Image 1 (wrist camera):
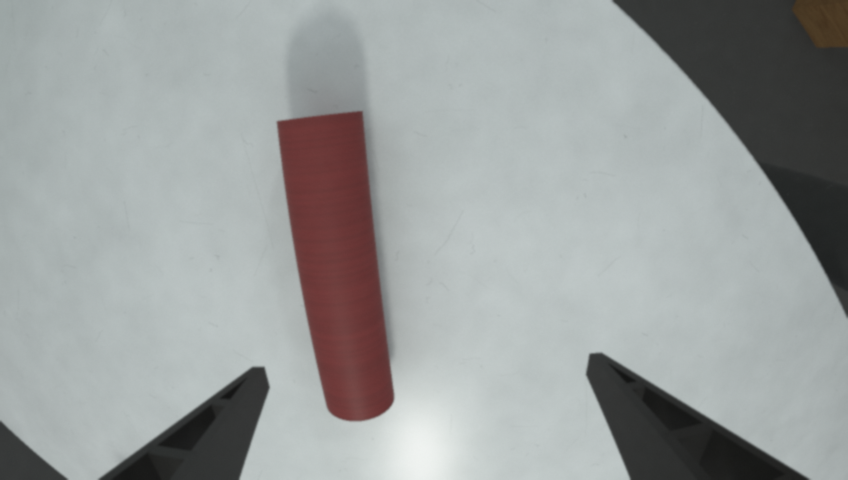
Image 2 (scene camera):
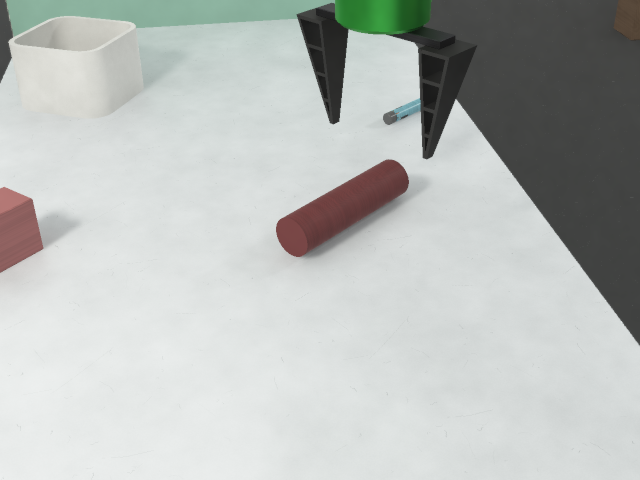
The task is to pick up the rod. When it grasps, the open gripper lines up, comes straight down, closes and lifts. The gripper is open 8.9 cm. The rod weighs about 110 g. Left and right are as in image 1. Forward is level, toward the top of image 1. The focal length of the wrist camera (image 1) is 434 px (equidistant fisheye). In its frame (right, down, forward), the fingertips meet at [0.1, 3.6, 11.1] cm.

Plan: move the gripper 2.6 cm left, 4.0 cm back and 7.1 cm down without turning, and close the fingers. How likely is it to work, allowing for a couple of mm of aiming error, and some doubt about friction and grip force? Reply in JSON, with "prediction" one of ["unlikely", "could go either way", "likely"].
{"prediction": "likely"}

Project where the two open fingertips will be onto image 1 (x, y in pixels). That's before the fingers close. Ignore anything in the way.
[273, 356] and [464, 353]

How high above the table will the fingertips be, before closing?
1.9 cm

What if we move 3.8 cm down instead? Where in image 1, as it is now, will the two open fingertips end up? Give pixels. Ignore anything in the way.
[298, 314] and [549, 304]

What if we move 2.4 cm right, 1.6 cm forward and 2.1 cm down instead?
[358, 294] and [640, 278]

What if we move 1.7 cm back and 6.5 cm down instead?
[318, 321] and [528, 312]
